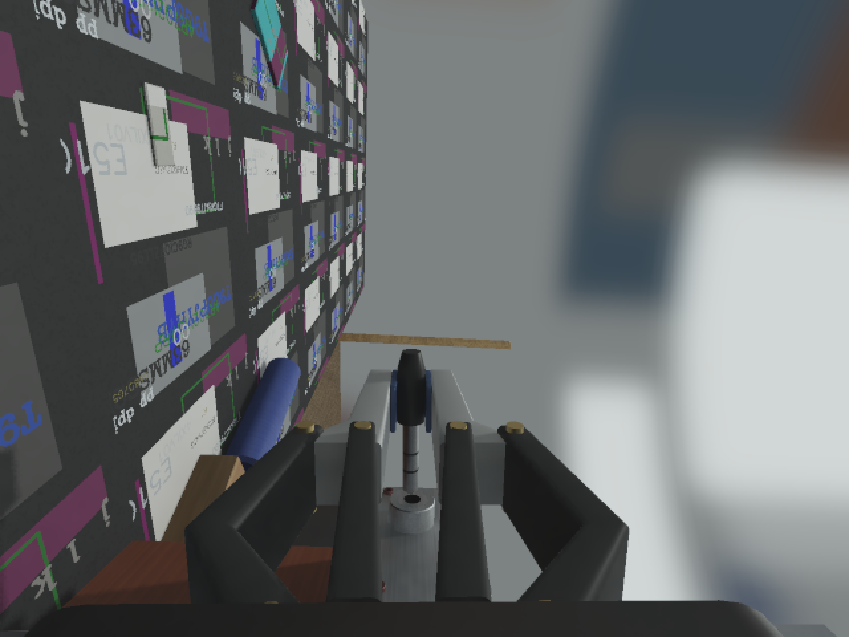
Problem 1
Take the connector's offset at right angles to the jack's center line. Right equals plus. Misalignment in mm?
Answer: -1 mm
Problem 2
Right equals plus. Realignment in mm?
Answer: 1 mm
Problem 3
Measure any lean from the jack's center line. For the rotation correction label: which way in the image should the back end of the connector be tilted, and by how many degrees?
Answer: Right, 2°
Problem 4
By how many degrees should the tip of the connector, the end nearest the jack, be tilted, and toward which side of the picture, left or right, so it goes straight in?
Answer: 2° to the left
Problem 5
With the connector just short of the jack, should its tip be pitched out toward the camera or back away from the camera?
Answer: Out toward the camera
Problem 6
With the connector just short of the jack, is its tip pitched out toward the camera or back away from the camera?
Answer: Back away from the camera
